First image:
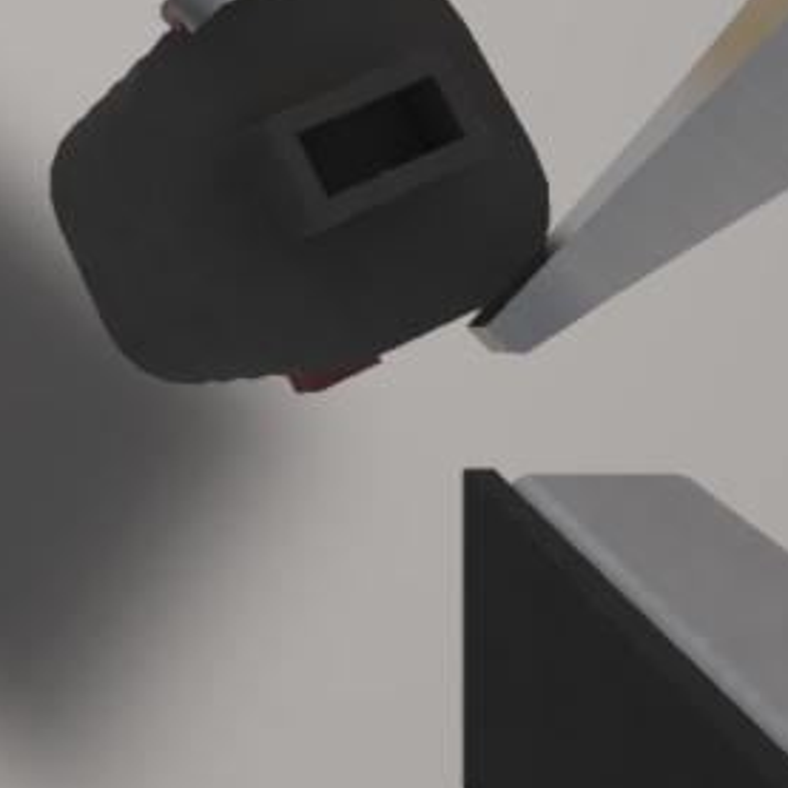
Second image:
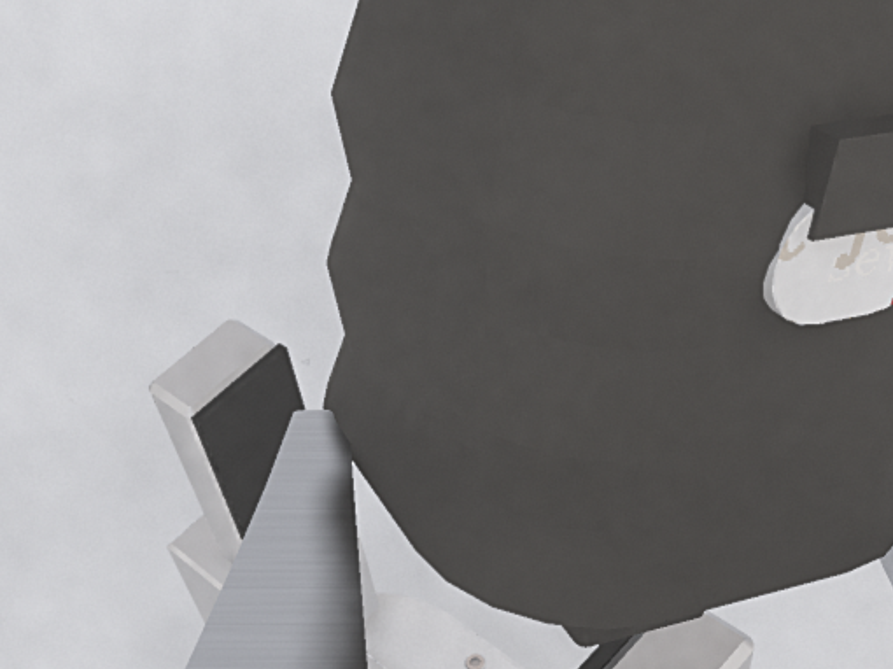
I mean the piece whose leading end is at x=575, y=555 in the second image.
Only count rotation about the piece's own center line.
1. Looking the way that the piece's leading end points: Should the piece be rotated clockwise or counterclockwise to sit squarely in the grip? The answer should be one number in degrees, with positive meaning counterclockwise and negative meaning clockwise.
-19.9
